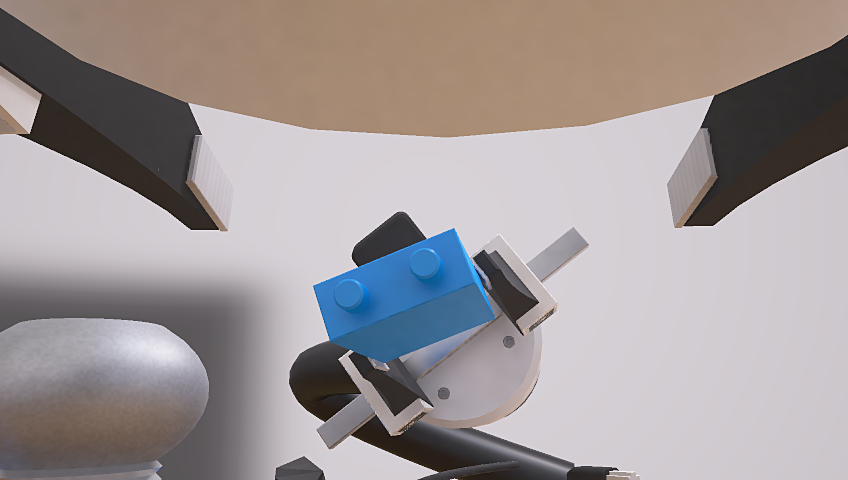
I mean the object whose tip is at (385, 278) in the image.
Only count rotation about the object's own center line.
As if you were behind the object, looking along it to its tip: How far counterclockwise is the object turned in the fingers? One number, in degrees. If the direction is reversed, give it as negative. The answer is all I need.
+17
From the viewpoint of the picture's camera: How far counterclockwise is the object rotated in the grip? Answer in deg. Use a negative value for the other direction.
-17
